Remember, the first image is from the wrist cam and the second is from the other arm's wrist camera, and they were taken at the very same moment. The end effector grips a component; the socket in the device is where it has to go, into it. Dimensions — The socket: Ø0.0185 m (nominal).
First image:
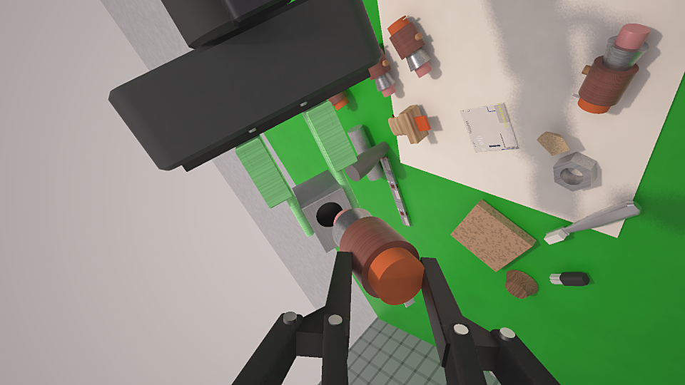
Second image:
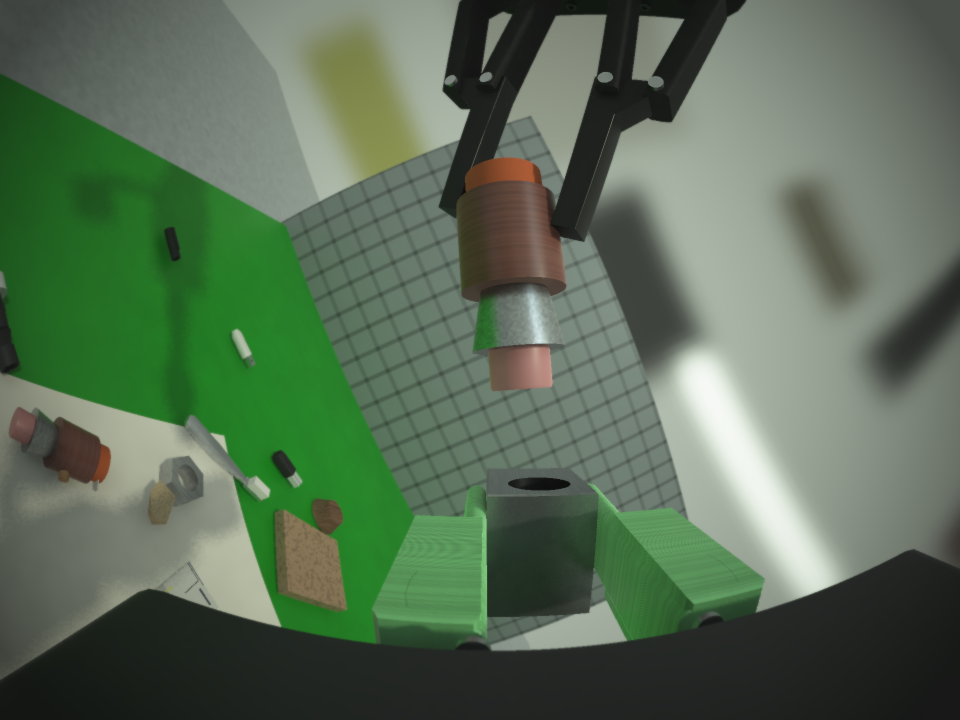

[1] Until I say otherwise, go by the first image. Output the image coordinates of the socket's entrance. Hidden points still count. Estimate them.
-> (329, 214)

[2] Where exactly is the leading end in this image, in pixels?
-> (346, 221)

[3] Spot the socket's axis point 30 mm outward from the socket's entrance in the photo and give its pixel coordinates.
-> (343, 236)

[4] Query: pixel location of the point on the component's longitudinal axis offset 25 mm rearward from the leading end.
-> (364, 240)

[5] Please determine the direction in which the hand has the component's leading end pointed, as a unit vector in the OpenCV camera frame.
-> [-0.36, -0.33, 0.87]

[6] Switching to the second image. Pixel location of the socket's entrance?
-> (539, 483)

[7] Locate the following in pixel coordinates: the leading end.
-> (521, 389)

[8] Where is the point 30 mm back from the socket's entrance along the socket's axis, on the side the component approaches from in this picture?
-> (540, 382)

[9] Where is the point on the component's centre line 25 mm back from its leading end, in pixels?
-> (514, 299)

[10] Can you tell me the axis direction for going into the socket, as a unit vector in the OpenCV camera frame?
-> [-0.01, 1.00, -0.09]

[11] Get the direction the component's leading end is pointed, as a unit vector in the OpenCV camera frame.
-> [0.07, 0.99, -0.08]

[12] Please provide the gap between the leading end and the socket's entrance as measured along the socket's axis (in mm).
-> 27.8

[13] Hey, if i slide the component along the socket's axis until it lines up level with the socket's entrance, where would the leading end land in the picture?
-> (520, 488)

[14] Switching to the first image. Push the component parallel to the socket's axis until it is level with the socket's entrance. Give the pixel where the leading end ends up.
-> (333, 202)

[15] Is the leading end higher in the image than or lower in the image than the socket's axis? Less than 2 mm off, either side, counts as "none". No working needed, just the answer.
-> Higher

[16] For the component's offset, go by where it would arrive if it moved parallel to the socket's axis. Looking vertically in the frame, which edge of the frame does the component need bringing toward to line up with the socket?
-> The bottom edge

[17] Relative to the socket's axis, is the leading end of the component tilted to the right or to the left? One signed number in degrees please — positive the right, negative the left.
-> -4

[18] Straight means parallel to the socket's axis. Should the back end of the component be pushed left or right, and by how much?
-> Left, 4°

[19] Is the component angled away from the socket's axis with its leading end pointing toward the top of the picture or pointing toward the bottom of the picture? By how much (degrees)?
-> 2 degrees down

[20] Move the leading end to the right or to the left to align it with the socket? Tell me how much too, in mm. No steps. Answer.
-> 2.9 mm left

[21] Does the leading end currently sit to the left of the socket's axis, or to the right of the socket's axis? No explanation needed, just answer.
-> Right
